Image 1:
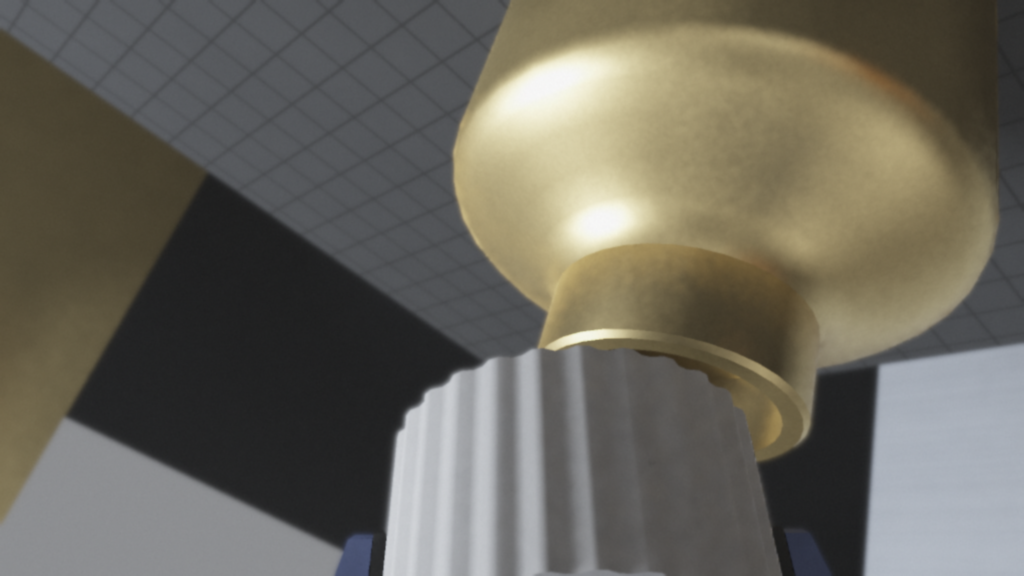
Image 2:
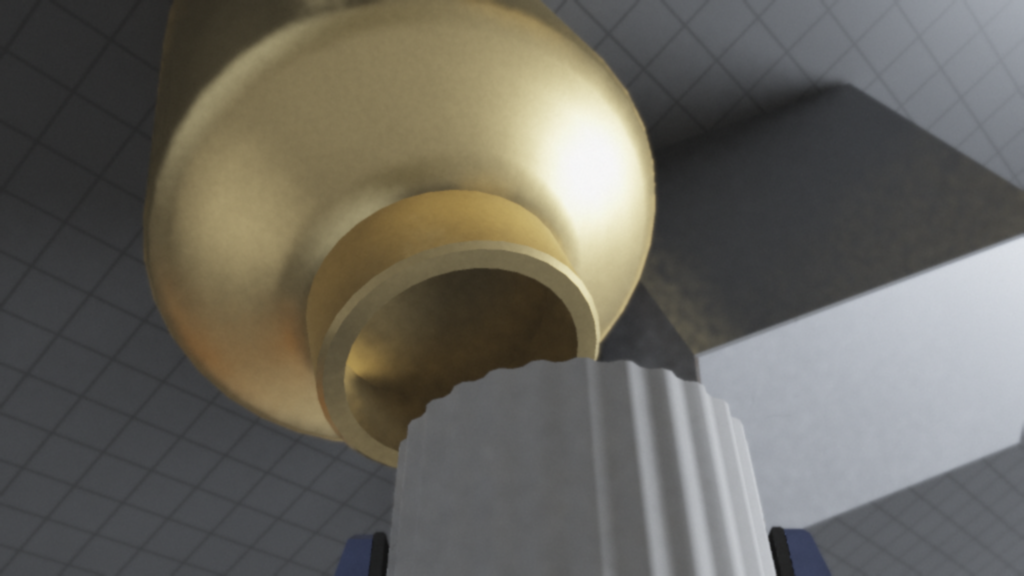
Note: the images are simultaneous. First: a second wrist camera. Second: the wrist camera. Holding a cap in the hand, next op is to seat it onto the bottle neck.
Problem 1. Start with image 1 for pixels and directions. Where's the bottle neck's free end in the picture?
(664, 407)
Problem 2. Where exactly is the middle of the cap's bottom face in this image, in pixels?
(571, 456)
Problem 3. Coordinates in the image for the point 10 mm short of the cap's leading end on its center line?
(575, 524)
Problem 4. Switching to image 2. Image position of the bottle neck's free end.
(465, 369)
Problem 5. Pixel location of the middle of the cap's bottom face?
(571, 465)
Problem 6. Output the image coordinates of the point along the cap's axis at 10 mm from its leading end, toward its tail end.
(575, 532)
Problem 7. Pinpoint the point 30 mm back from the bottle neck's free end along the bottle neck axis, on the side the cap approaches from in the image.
(526, 530)
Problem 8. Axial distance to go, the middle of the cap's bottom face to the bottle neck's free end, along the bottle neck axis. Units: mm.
14.4 mm
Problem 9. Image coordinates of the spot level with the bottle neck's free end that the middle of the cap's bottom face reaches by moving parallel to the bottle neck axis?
(539, 398)
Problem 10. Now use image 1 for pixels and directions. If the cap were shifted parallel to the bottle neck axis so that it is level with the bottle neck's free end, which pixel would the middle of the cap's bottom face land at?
(595, 364)
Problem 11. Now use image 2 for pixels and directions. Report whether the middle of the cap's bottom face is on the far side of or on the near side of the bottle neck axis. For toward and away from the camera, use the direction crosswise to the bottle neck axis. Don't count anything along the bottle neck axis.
Far side
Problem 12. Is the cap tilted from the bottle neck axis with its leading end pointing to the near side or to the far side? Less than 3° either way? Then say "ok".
Near side
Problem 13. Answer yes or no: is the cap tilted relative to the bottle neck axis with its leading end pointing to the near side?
Yes
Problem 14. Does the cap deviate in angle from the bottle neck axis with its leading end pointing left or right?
Right
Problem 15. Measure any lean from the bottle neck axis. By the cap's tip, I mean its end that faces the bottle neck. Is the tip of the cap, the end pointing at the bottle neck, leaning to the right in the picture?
Yes
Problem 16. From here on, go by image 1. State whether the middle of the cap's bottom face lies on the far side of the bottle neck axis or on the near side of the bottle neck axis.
Near side
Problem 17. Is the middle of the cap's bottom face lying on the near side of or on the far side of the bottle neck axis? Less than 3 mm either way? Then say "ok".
Near side
